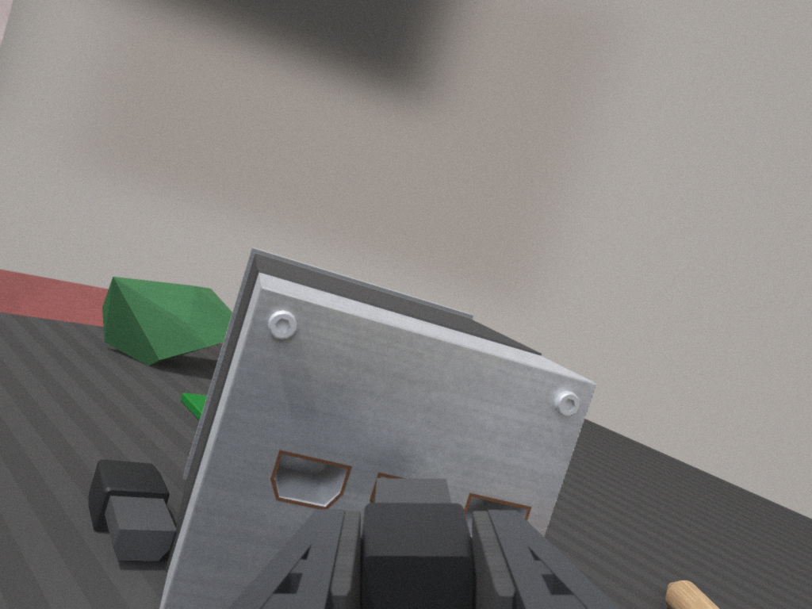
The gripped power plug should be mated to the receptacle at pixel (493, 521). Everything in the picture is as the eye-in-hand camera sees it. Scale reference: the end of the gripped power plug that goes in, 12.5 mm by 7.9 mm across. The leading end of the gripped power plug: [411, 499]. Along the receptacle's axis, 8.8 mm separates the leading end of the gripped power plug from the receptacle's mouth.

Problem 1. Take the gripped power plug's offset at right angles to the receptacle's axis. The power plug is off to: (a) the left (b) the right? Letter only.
a
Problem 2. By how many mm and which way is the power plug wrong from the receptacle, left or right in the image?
19 mm left
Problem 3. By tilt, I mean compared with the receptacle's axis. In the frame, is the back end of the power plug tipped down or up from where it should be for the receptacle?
up
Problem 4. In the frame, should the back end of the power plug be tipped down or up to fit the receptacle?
down
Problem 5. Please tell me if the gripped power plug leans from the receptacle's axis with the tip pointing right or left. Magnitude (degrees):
12° right
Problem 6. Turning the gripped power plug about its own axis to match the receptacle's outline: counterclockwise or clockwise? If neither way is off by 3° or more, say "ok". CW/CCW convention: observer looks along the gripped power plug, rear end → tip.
Clockwise
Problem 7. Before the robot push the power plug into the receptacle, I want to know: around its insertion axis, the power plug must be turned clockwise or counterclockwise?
Clockwise
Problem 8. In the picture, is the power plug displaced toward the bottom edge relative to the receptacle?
No
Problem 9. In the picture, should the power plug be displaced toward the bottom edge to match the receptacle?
Yes
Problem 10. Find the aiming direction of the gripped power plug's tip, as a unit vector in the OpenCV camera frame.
[-0.02, -0.08, 1.00]
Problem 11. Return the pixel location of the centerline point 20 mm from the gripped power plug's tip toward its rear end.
[414, 549]
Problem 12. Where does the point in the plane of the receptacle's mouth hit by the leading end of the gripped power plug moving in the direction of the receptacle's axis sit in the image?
[400, 479]
